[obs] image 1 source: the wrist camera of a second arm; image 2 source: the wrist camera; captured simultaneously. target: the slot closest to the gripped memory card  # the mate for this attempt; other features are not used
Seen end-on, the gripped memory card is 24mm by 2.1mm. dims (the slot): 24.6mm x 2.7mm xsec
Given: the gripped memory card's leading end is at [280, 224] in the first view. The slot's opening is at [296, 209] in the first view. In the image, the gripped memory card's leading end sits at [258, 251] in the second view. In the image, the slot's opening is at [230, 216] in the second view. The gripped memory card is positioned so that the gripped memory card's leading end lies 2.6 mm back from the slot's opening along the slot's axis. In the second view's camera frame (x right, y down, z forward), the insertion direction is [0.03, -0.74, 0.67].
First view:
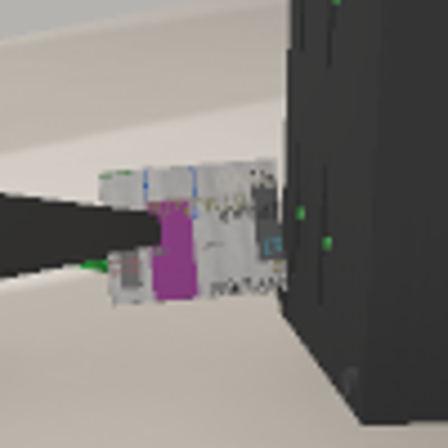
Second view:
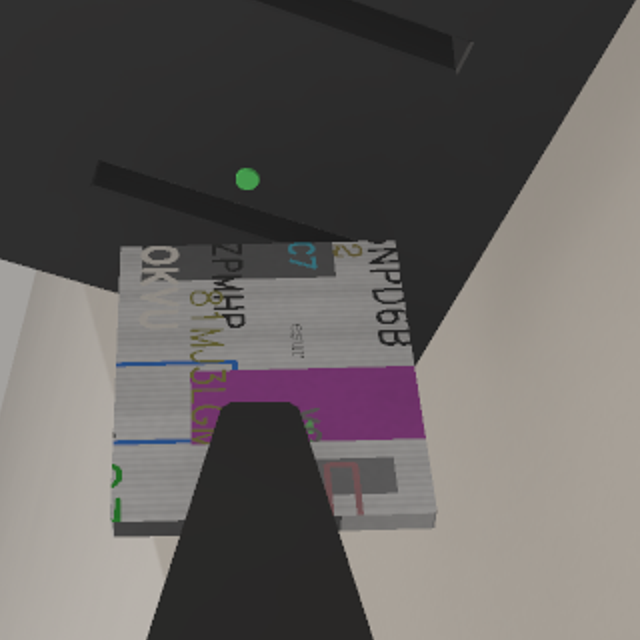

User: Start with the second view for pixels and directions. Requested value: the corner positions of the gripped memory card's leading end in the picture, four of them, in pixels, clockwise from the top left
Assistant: [120, 245], [394, 239], [393, 258], [122, 264]
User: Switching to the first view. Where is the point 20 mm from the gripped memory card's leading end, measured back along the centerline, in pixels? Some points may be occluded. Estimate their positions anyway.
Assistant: [172, 233]
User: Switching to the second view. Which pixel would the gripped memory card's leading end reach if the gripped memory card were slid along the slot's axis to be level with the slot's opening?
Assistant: [258, 233]
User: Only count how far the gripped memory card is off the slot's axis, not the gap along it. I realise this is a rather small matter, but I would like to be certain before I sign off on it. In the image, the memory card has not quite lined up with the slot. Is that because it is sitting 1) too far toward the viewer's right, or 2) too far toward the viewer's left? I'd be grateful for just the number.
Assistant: 1
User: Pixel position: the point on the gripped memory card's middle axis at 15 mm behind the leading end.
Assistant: [264, 368]
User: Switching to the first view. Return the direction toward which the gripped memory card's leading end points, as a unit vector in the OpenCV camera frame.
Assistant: [0.99, -0.09, 0.12]
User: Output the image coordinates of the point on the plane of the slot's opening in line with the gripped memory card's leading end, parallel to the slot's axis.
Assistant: [294, 224]
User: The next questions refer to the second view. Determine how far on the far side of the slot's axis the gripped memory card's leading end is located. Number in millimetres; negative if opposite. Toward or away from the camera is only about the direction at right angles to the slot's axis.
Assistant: 1.7
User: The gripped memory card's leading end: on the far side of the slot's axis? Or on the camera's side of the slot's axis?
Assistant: Far side
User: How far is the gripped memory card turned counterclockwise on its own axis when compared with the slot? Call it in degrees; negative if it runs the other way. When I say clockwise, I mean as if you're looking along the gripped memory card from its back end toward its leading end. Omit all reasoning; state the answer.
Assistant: 20.0
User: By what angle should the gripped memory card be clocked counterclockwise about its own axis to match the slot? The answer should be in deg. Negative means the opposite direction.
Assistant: -20.0
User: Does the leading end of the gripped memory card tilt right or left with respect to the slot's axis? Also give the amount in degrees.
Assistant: Left, 3.7°
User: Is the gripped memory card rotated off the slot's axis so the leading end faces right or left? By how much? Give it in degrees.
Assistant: Left, 3.7°
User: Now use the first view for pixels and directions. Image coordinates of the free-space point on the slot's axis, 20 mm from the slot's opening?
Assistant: [187, 211]
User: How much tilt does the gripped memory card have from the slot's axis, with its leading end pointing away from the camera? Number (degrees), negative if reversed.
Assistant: 0.3
